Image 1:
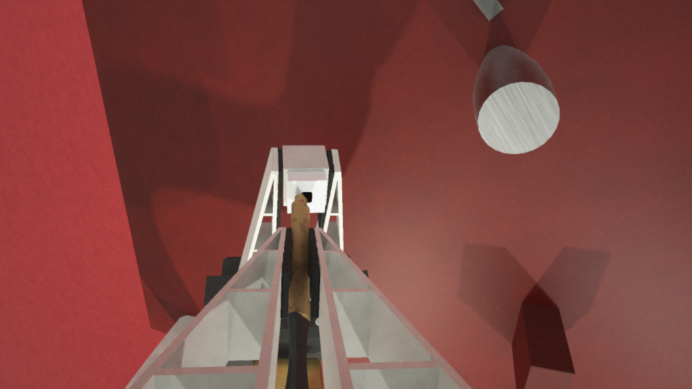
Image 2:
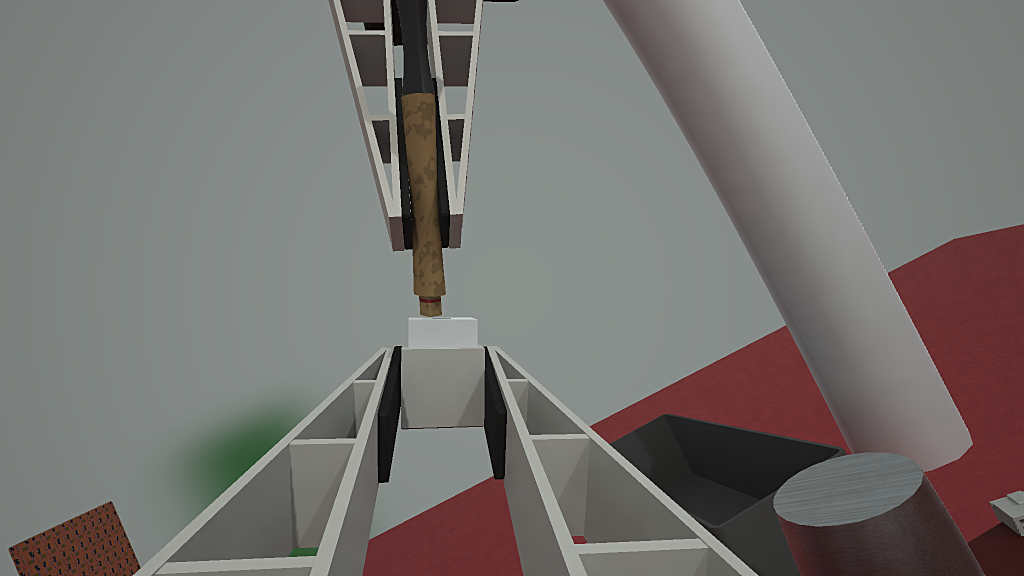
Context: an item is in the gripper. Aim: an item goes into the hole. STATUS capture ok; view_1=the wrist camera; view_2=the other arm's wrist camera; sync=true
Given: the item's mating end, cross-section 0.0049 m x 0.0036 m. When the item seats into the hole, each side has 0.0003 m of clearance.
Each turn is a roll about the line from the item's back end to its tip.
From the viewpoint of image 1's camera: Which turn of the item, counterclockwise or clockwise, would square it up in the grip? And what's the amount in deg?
clockwise, 29.7 deg
